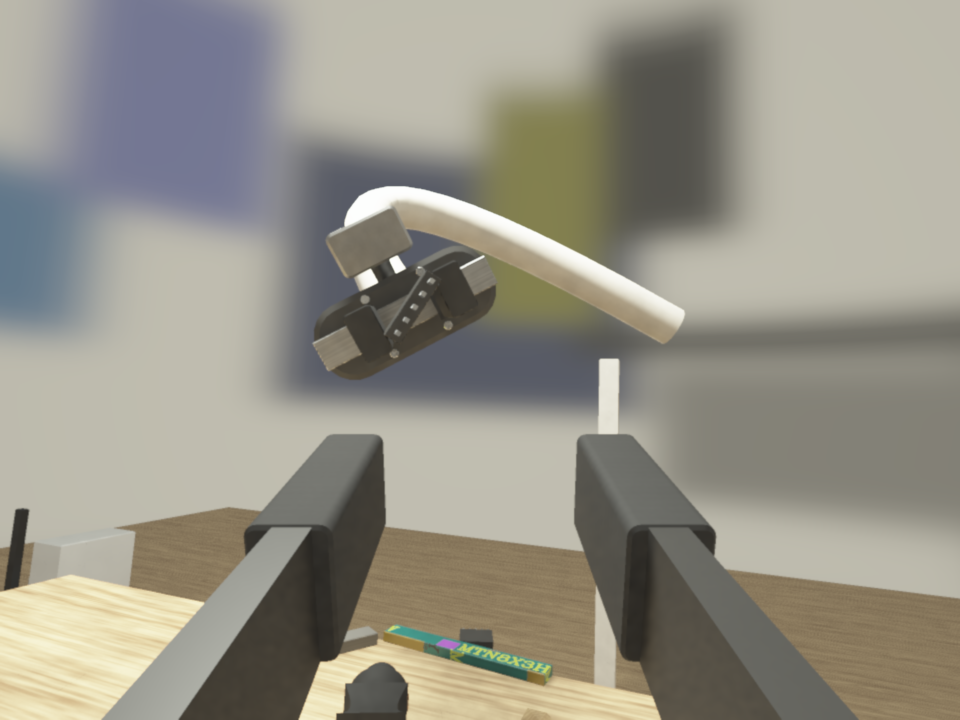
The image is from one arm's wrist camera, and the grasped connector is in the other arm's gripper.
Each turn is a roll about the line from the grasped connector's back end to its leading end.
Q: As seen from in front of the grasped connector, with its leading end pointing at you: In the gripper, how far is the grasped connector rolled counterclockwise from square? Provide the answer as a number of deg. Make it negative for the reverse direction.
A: 29
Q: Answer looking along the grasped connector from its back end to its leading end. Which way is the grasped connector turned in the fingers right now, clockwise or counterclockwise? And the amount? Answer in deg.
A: 29° clockwise
